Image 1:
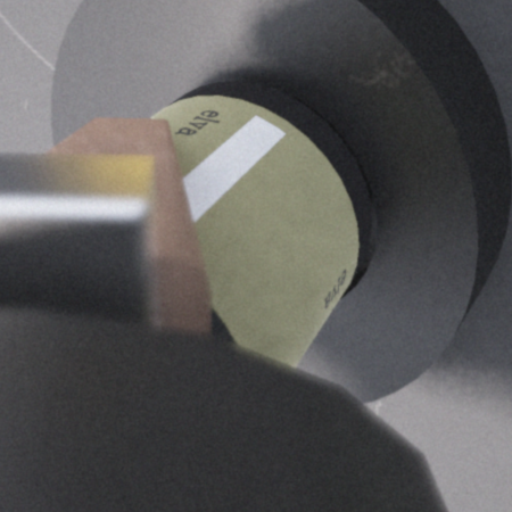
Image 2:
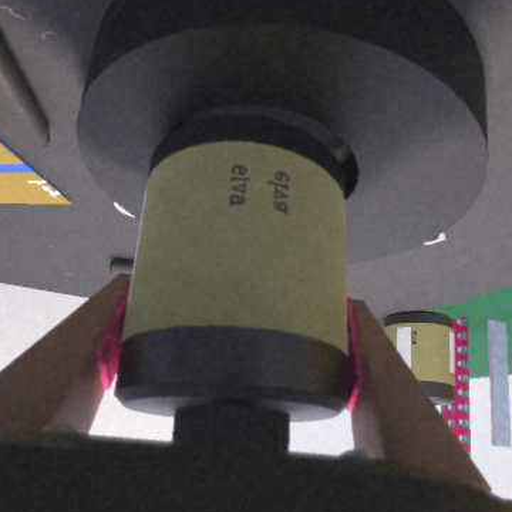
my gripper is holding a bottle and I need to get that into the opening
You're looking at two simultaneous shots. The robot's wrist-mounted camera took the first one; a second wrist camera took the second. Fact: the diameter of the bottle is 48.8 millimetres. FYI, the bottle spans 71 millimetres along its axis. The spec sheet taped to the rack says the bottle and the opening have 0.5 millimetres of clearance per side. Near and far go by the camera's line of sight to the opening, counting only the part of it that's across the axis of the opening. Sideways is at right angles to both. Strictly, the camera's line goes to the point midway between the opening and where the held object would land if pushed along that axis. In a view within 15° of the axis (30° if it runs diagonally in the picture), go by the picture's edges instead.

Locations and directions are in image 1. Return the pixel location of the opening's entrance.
[261, 207]

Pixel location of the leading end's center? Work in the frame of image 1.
[256, 199]

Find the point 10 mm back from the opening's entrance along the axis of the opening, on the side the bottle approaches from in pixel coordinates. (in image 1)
[234, 229]

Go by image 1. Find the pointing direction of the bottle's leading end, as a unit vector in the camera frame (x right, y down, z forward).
[0.52, -0.59, 0.62]

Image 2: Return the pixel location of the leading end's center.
[249, 181]

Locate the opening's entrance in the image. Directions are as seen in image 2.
[261, 175]

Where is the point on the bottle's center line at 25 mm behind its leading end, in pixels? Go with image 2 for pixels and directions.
[243, 269]

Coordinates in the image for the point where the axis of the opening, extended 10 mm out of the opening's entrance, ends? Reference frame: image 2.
[257, 210]

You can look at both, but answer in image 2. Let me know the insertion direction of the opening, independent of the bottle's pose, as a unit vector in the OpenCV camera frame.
[0.08, -0.97, 0.25]

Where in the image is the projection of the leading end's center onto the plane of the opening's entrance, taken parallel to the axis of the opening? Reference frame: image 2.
[250, 173]

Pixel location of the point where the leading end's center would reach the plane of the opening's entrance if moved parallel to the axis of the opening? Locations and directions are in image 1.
[262, 194]

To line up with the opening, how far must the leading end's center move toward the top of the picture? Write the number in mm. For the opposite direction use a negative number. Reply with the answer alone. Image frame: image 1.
-1.9

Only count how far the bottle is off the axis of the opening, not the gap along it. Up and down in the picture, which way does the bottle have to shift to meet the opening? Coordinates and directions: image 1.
Down

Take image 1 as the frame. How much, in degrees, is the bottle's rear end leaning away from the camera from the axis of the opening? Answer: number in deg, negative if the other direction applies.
-1

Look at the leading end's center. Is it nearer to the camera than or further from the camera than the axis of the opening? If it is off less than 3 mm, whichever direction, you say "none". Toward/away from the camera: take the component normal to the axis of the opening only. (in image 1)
none

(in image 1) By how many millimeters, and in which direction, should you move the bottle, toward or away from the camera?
2.3 mm away from the camera
